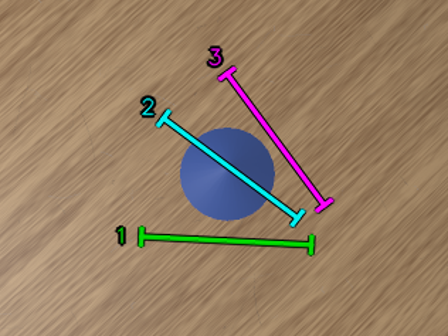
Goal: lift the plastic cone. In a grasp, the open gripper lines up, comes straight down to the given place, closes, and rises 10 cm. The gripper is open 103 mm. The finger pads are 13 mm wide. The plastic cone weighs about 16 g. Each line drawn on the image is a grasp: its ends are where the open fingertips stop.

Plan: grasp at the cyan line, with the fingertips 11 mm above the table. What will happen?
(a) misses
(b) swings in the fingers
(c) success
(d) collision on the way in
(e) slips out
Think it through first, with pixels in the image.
Open fingertips: (163, 118) and (297, 218)
Way in: clear.
The fingers overlap it by 6 mm from their tips.
They meet a corner or a slope.
That's too steep for friction to hold.
Answer: e
